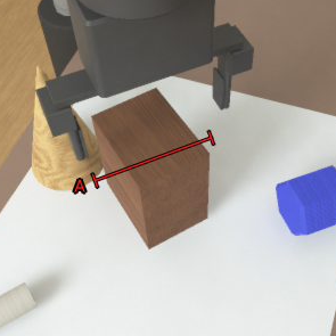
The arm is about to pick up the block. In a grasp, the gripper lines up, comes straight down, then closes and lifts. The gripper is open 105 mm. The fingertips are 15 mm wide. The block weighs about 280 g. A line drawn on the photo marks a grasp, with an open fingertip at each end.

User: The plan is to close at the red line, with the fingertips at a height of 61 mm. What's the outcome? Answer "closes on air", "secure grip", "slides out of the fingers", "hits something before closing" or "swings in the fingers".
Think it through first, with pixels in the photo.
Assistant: Open fingertips: (94, 180) and (211, 137)
Way in: clear.
The fingers overlap it by 33 mm from their tips.
Width at the pads: 61 mm
Once gripped, the pads press on it about 5° from head-on.
Weight: about 280 g
Center of mass: (152, 170), 2 mm horizontally from the middle of where it's gripped
The pads can hold that.
Answer: secure grip
